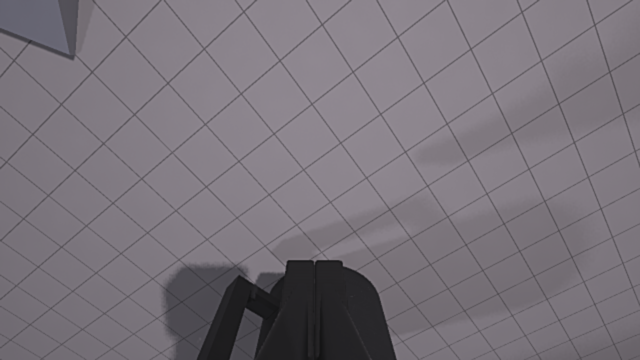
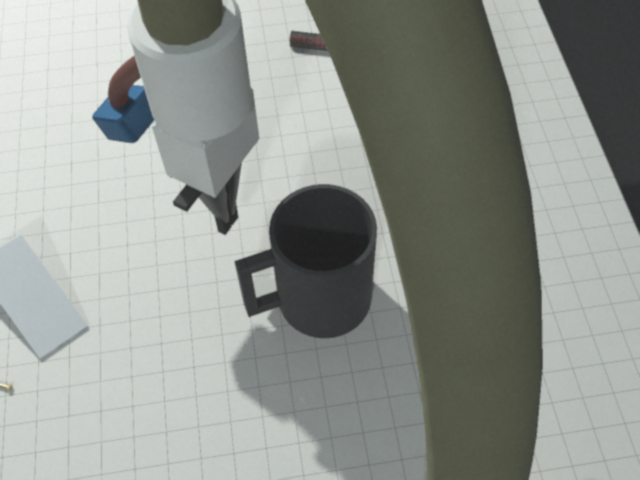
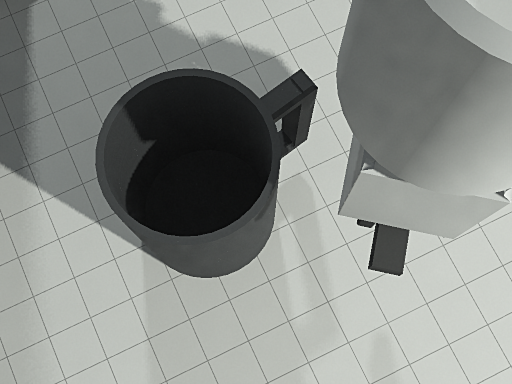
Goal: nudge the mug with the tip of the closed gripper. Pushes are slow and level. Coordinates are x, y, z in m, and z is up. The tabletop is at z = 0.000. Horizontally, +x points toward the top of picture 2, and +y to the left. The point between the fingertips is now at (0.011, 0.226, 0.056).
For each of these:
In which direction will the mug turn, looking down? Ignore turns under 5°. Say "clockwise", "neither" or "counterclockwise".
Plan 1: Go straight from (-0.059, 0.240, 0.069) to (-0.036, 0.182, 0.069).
neither
